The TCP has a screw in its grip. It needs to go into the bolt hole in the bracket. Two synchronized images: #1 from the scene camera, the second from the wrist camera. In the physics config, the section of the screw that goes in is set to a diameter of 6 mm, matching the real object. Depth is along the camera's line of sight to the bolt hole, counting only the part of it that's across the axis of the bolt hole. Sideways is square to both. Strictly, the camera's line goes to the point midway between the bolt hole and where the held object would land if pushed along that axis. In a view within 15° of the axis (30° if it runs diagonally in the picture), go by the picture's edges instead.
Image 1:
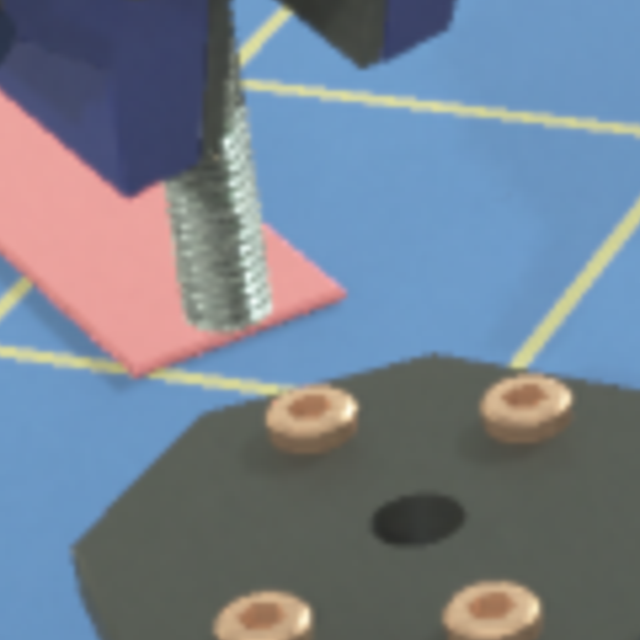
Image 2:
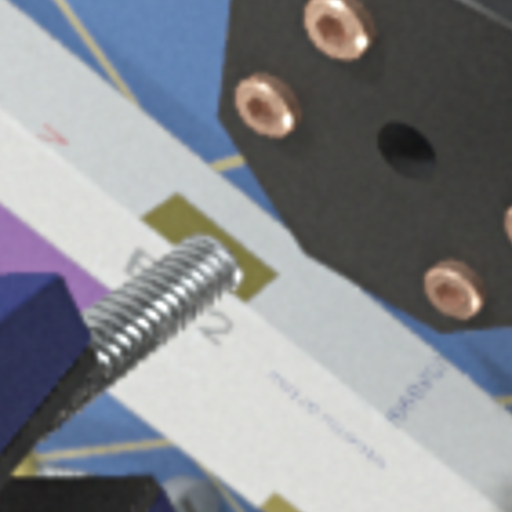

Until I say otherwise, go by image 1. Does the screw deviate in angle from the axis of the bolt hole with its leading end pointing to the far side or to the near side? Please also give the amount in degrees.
1° to the near side

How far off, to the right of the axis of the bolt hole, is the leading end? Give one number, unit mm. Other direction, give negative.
-10.0

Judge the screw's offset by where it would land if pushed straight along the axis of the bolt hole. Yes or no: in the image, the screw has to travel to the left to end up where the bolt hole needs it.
No

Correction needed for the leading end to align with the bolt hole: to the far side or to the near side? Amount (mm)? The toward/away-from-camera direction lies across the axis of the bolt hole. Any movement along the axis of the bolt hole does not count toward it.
5.8 mm to the near side

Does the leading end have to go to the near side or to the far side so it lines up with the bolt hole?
Near side
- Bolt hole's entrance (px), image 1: (417,520)
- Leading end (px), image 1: (227,312)
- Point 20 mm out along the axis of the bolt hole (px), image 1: (378,254)
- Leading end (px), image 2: (214,261)
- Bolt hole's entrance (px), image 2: (406,151)
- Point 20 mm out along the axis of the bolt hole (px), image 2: (250,283)
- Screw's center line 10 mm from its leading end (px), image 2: (117,334)
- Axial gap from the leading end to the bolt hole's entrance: 14.2 mm
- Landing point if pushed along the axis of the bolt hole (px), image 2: (323,175)
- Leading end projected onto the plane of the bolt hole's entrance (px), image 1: (258,496)
